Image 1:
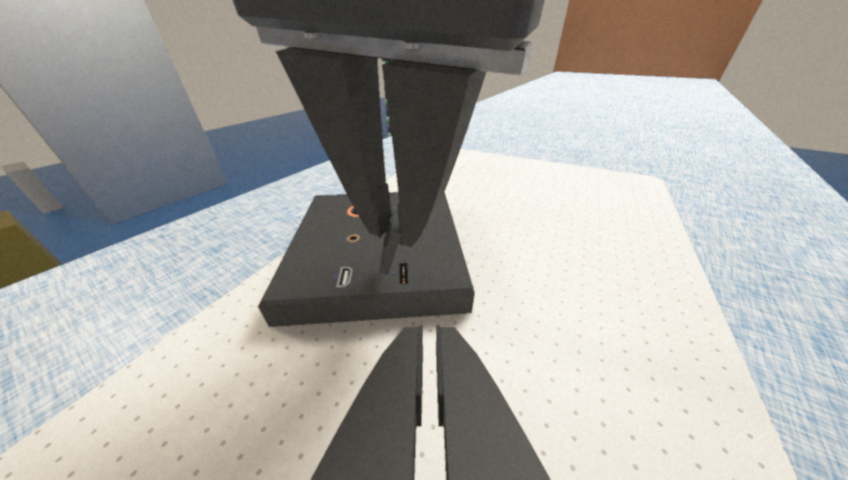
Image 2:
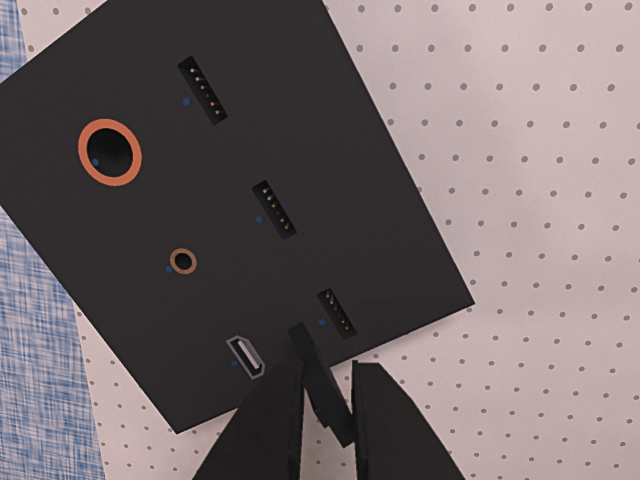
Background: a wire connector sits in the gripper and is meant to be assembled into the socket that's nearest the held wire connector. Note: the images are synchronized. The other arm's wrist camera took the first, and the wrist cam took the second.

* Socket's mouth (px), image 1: x=403, y=272
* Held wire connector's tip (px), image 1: x=384, y=262
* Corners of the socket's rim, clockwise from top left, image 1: x=398, y=263, x=407, y=262, x=408, y=283, x=399, y=284
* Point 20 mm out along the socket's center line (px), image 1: x=401, y=245
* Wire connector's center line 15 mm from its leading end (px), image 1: x=390, y=242
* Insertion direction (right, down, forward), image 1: [0.01, 0.81, 0.59]
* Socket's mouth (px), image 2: x=337, y=314
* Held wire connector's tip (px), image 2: x=308, y=349
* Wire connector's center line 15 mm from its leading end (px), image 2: x=319, y=376
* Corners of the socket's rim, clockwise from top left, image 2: x=315, y=294, x=330, y=287, x=358, y=334, x=343, y=340
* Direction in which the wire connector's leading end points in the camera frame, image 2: [-0.22, -0.20, 0.95]
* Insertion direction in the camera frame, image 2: [0.09, -0.29, 0.95]
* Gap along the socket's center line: 10.3 mm
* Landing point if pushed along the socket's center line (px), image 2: x=312, y=331
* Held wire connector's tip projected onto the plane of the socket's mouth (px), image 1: x=386, y=275
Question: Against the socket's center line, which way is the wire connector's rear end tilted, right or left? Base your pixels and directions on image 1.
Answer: Right
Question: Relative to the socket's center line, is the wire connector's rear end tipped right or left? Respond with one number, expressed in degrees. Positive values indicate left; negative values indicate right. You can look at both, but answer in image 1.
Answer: -17
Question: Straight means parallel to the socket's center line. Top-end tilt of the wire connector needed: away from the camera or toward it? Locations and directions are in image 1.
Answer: The top end needs tilting 6° away from the camera.
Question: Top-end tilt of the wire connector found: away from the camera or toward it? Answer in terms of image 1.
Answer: The top end is tilted 6° toward the camera.
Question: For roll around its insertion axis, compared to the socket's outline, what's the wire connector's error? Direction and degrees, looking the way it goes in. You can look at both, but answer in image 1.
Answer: Clockwise 2°
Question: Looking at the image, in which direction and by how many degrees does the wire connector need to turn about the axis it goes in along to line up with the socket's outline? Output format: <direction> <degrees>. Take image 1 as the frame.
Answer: counterclockwise 2
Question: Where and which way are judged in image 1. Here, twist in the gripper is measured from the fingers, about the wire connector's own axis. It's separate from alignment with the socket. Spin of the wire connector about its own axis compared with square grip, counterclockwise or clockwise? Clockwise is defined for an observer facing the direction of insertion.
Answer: Counterclockwise
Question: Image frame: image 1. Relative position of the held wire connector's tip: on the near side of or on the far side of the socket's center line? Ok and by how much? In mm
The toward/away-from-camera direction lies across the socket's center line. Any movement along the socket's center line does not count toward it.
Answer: 0.8 mm to the near side
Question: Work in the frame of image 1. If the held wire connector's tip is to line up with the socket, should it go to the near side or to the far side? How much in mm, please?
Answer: 0.8 mm to the far side
